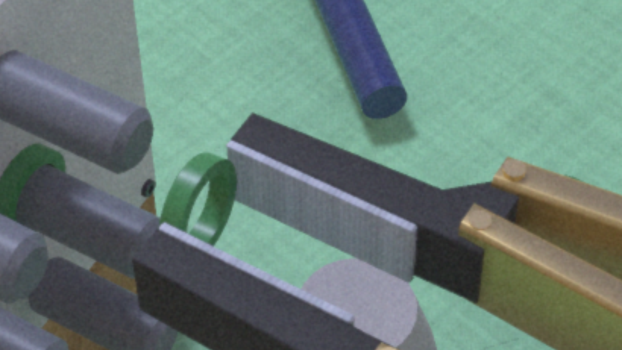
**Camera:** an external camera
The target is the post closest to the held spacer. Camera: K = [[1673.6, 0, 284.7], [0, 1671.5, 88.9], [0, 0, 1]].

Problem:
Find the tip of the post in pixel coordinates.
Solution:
[138, 144]
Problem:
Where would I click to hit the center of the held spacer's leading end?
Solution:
[188, 203]
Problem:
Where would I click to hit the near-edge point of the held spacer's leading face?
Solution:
[166, 194]
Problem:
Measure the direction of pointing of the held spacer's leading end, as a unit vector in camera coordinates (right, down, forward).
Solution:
[-0.87, -0.32, 0.38]
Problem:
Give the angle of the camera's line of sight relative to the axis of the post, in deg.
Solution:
66
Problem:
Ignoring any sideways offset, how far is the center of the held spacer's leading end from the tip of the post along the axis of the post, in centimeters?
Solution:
1.8 cm
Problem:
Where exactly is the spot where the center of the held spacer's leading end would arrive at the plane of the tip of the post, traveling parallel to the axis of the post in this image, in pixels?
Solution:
[117, 170]
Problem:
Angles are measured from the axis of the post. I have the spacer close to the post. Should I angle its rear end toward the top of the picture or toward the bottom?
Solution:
Bottom
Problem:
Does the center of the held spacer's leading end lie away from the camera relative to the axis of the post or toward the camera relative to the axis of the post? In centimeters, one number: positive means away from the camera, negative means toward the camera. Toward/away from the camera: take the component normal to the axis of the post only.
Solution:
-0.4
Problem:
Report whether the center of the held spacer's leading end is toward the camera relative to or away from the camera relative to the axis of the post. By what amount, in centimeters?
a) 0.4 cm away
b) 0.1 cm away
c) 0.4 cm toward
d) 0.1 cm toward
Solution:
c
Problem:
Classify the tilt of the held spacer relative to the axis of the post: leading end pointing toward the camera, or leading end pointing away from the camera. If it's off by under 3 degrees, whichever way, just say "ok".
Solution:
ok
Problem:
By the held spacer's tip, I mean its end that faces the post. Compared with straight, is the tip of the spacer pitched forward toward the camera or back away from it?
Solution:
The tip is pitched back away from the camera.
